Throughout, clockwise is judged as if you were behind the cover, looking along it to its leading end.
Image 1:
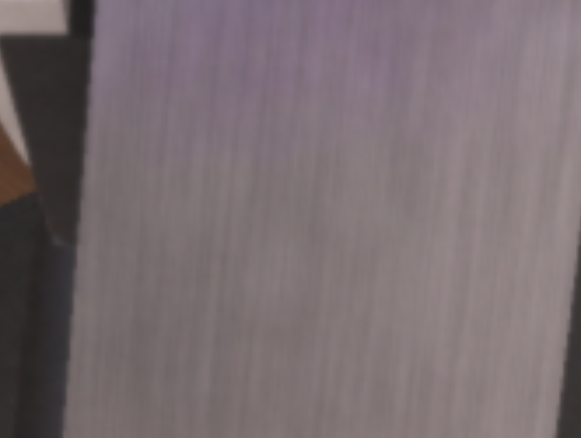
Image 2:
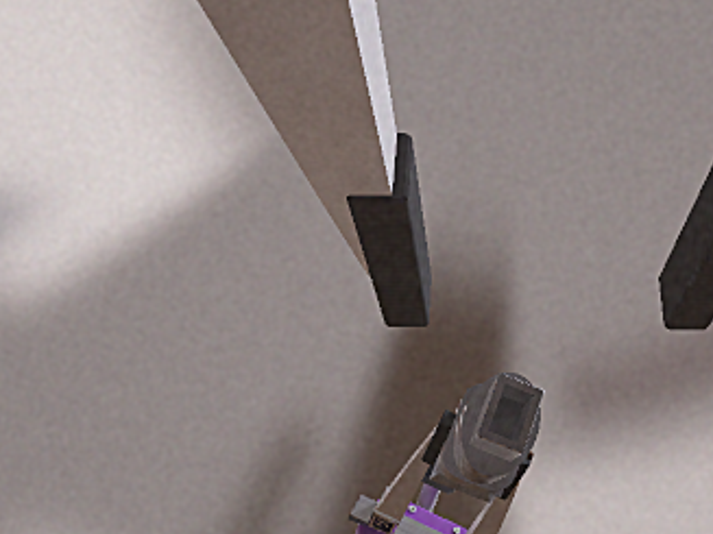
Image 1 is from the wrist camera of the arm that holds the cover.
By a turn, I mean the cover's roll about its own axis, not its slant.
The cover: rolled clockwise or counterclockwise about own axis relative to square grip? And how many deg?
Clockwise, 4.4 deg
